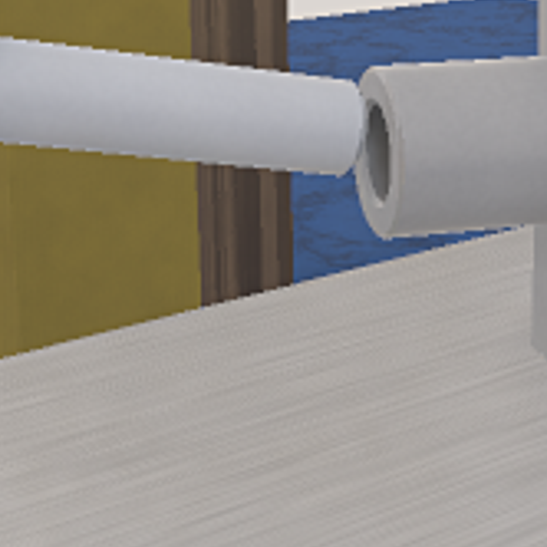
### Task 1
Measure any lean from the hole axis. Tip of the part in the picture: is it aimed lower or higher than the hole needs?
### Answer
lower
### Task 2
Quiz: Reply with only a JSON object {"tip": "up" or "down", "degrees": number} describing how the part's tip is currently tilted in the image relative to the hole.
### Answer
{"tip": "down", "degrees": 10}
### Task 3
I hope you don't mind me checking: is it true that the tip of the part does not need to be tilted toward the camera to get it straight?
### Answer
No
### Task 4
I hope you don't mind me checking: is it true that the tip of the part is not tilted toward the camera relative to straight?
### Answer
Yes
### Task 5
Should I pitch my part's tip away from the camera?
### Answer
No.
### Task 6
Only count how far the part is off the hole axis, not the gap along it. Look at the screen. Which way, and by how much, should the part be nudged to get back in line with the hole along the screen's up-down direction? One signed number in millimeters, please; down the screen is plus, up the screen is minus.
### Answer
+2.5 mm
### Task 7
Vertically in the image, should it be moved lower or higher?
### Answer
Lower
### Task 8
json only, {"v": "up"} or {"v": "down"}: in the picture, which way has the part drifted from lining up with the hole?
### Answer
{"v": "up"}
